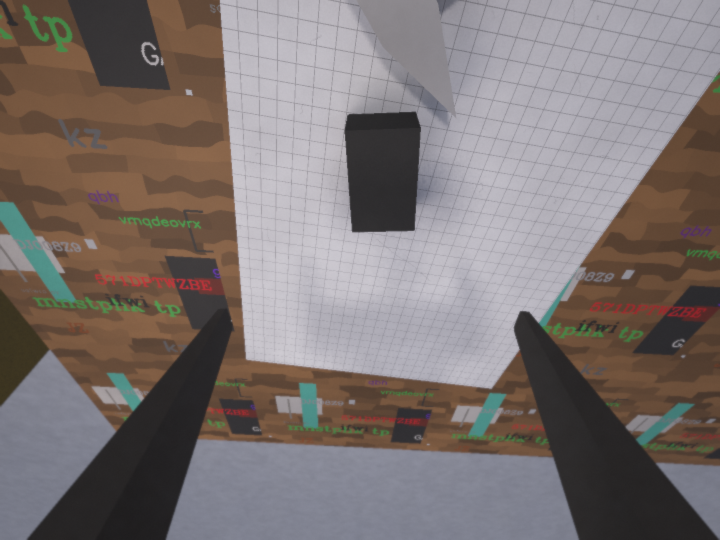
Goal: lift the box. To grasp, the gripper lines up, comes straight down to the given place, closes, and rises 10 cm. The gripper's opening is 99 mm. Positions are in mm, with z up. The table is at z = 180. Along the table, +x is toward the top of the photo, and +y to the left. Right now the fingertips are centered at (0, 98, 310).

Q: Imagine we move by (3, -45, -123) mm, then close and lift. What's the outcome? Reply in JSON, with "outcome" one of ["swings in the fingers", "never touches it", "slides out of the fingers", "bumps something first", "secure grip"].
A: {"outcome": "bumps something first"}

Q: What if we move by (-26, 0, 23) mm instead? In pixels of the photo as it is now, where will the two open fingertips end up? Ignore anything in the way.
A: (227, 416) and (515, 422)

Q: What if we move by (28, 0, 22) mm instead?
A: (177, 303) and (576, 307)

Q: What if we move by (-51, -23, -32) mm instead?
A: (317, 339) and (514, 341)

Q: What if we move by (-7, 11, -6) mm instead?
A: (211, 315) and (477, 318)
